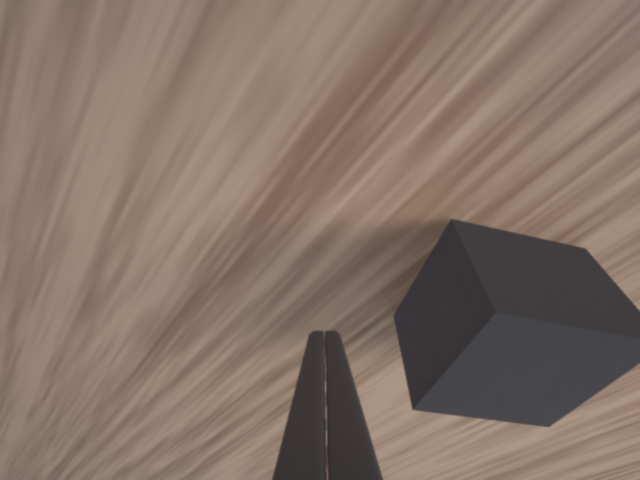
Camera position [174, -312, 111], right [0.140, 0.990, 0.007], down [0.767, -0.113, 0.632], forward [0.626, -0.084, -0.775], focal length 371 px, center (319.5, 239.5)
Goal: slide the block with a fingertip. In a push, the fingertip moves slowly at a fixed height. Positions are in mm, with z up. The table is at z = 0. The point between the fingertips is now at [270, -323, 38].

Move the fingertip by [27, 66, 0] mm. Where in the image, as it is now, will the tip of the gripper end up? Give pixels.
[523, 363]

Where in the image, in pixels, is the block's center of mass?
[501, 326]

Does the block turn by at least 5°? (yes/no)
no
